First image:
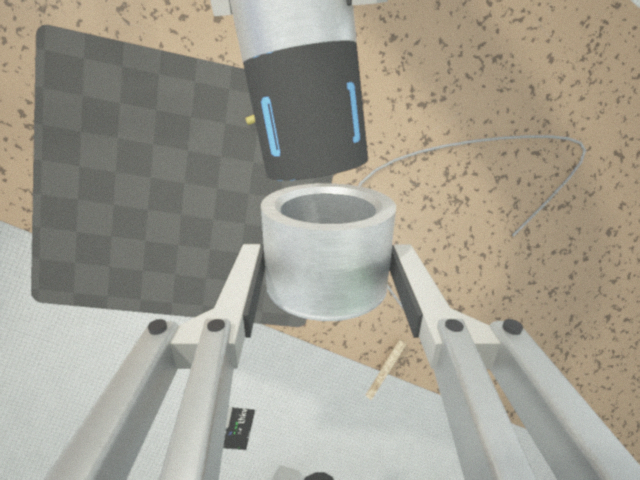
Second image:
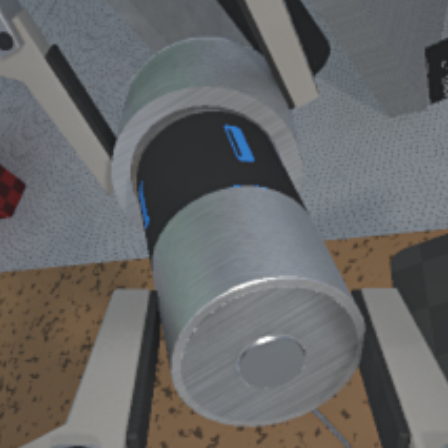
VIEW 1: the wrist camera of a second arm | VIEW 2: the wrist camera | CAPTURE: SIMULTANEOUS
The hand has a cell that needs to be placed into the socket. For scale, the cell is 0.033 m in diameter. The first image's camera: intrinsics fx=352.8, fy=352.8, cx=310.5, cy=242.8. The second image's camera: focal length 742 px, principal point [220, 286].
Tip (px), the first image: [317, 168]
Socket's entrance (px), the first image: [328, 202]
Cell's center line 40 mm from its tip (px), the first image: [295, 26]
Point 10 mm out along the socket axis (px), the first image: [328, 175]
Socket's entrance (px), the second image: [206, 177]
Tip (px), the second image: [208, 178]
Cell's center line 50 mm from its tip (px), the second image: [255, 316]
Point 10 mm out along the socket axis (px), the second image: [206, 198]
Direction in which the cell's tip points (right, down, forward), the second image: [-0.18, -0.60, 0.78]
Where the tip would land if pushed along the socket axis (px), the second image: [208, 149]
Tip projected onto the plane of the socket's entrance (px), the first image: [316, 209]

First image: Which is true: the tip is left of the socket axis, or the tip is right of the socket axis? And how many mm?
Left, 3.9 mm

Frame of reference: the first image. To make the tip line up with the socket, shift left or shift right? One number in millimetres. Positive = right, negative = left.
3.9

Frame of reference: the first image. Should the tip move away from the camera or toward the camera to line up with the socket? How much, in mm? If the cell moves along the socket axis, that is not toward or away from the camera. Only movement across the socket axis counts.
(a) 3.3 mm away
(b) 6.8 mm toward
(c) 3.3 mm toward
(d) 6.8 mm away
d

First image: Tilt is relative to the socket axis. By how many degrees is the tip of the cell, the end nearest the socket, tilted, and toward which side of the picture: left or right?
9.2° to the right

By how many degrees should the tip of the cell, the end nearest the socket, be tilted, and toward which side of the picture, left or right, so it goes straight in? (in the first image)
9.2° to the left

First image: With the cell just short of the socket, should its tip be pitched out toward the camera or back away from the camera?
Back away from the camera

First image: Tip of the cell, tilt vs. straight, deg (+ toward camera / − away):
4.4°

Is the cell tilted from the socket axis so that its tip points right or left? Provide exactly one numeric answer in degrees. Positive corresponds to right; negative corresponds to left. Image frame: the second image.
-10.2

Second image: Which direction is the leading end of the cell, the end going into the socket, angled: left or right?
left
